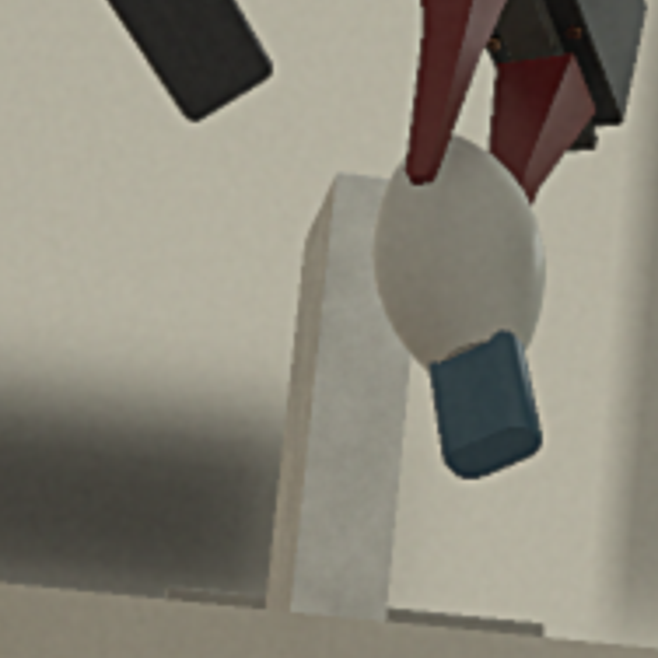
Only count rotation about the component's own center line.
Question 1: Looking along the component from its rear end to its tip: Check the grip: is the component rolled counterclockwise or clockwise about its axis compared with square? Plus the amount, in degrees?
8.5° clockwise
